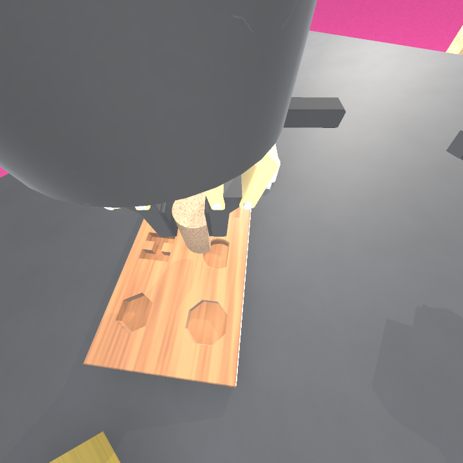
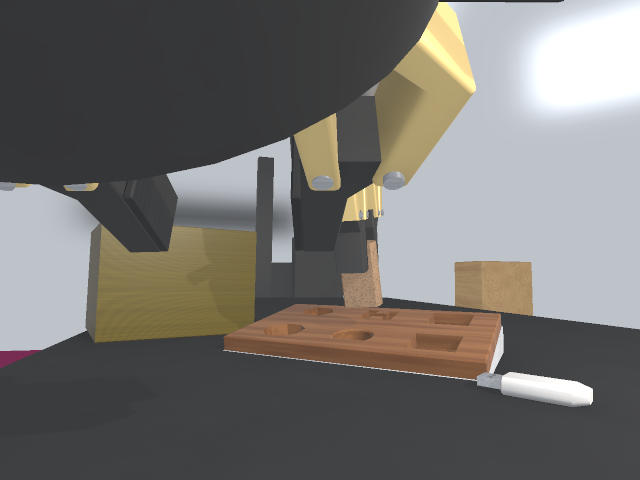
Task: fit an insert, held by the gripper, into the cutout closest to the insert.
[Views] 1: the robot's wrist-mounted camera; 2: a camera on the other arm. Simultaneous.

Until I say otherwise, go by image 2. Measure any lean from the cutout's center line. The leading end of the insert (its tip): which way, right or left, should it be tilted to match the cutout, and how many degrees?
Left, 3°
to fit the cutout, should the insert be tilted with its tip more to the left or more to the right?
left
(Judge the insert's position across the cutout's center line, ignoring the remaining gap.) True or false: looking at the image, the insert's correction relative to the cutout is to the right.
False
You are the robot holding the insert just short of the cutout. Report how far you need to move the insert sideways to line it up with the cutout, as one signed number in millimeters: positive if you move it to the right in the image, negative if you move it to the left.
-9.3 mm
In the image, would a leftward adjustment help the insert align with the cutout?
Yes
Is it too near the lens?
No
